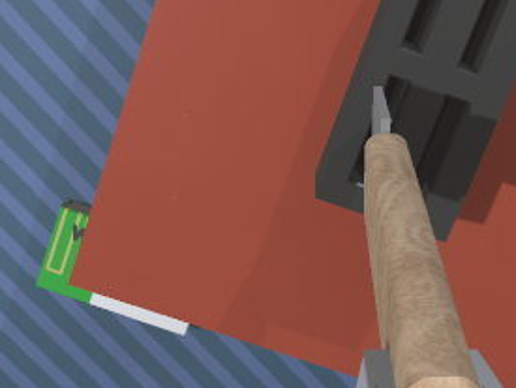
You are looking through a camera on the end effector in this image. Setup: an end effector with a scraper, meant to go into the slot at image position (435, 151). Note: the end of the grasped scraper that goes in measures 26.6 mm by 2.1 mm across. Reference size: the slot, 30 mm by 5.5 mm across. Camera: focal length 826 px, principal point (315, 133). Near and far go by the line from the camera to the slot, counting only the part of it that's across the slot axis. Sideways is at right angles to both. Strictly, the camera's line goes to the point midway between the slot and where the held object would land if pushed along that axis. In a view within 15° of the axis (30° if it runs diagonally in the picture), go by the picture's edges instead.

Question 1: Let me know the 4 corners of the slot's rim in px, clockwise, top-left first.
(447, 95), (466, 102), (423, 206), (404, 199)
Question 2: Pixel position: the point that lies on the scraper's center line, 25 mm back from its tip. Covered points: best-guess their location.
(381, 162)
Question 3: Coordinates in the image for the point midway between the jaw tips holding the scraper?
(420, 362)
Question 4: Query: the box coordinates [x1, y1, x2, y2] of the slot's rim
[404, 95, 466, 206]
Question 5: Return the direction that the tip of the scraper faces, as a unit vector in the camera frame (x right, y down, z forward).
[0.00, -0.33, 0.94]
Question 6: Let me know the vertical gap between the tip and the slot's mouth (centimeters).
0.2
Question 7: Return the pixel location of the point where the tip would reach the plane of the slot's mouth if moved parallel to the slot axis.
(373, 125)
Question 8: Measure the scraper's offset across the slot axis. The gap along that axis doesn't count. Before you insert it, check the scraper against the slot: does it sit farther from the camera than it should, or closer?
Closer
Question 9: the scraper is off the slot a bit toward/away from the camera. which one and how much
toward, 13 mm
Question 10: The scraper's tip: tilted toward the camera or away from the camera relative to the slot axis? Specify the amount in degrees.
5 deg toward
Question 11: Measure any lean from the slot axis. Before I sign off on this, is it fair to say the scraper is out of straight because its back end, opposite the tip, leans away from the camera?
Yes
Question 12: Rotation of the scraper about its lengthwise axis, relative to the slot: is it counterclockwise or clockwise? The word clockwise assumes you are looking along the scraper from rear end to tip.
counterclockwise
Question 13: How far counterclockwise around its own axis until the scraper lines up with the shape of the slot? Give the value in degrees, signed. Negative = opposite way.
-20
